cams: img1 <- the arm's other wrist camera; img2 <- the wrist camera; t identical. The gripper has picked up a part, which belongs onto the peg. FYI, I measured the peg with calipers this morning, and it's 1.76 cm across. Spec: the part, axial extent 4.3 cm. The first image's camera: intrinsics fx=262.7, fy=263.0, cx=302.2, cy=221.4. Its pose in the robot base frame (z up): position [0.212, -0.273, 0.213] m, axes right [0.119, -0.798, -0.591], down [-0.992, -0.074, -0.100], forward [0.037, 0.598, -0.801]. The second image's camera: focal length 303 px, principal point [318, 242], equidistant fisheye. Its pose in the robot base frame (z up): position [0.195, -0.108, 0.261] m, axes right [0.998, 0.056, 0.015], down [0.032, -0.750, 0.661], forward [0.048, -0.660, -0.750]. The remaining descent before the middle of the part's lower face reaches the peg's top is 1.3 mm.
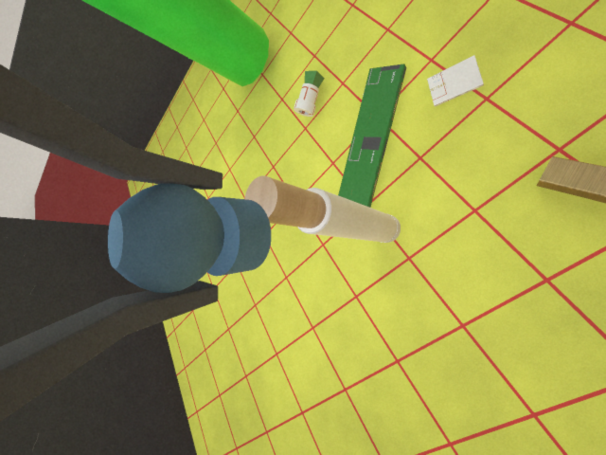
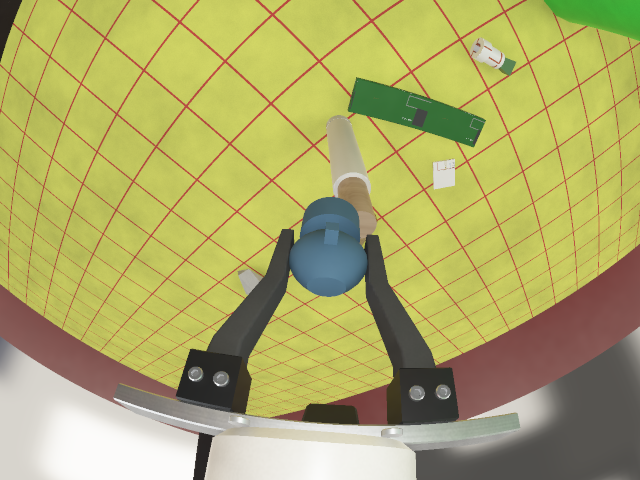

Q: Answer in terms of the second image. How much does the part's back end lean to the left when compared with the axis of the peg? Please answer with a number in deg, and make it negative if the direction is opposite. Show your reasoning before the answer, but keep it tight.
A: Leading end at [331, 220]
30 mm back along its center line: [328, 263]
If it were straight, that would be at [334, 265]
The difference has a component of 6.1 px to the left
At about 2.46 px/mm, that's 6.1 / 2.46 = 2.5 mm
Its back end leans asin(2.5 / 30) = 5° that way, so its leading end points to the right
Answer: +5
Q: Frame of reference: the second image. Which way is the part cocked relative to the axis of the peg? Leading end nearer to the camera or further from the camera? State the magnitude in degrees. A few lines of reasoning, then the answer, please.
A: Leading end at [331, 220]
30 mm back along its center line: [328, 263]
If it were straight, that would be at [334, 265]
The difference has a component of 2.1 px nearer to the camera
At about 1.73 px/mm, that's 2.1 / 1.73 = 1.2 mm
Its back end leans asin(1.2 / 30) = 2° that way, so its leading end points further from the camera
Answer: 2° further
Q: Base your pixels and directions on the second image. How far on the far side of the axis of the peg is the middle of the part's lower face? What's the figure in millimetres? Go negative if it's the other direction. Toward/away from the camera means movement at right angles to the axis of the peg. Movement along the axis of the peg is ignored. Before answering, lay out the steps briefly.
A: The second image: leading end at [331, 220], peg at [359, 225]
The first image: leading end at [246, 235], peg at [260, 198]
Let g be the gap along the axis, d the offset away from the second image's camera, and s the offset to the right in the second image
s ≈ -13.4 mm
In the second image it looks -4.9 mm out along the axis: 0.63 g + 0.78 d + 0.05 s = -4.9
In the first image it looks 1.8 mm out along the axis: 0.73 g - 0.64 d + 0.24 s = 1.8
Solving: g = 1.2 mm, d = -6.4 mm
Answer: -6.4
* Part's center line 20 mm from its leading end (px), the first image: [198, 236]
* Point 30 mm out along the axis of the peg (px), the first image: [185, 180]
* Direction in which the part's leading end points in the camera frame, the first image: [0.62, 0.01, 0.79]
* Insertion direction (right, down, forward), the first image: [0.59, 0.10, 0.80]
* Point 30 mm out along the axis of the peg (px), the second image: [367, 269]
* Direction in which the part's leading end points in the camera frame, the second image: [0.07, -0.64, 0.77]
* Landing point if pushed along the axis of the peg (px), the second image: [331, 218]
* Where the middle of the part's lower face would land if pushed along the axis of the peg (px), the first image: [249, 235]
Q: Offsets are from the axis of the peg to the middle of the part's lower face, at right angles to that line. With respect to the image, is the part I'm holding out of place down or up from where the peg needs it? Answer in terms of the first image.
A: down
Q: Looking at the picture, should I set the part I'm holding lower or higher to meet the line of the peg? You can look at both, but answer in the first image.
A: higher
